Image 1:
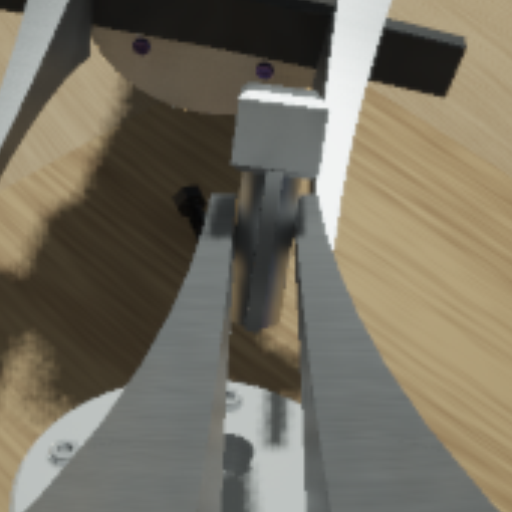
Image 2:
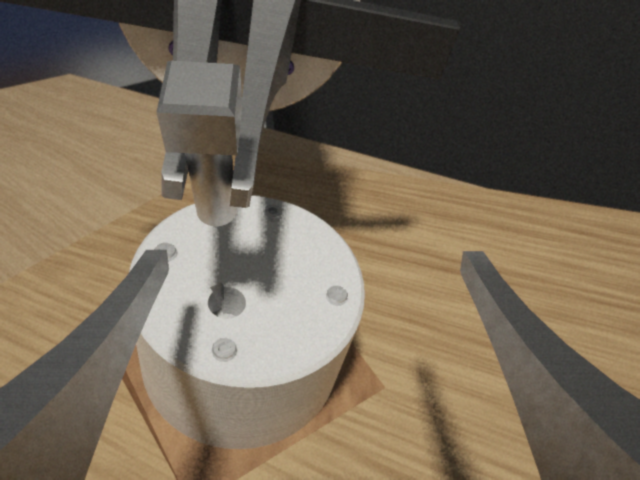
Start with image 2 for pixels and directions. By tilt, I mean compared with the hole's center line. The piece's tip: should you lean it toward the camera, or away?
toward
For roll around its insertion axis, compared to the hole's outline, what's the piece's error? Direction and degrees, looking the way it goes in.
Clockwise 33°
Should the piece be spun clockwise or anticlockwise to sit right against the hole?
anticlockwise
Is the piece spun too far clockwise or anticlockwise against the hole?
clockwise
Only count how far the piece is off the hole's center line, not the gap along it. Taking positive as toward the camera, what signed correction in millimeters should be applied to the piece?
+2.5 mm
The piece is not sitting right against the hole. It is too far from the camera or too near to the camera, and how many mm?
Too far from the camera, by 2.5 mm.
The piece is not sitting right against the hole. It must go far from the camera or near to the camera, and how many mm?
Near to the camera, by 2.5 mm.
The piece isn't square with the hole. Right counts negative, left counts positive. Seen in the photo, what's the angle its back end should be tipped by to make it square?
-5°
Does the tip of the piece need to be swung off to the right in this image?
No.
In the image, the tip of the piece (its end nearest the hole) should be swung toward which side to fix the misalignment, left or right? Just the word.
left
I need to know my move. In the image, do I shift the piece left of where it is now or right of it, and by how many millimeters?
Right of it, 3.3 mm
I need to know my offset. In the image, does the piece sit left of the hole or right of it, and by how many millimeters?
Left of it, 3.3 mm
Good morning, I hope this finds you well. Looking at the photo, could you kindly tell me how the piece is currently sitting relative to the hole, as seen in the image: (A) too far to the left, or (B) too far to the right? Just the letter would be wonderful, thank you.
A
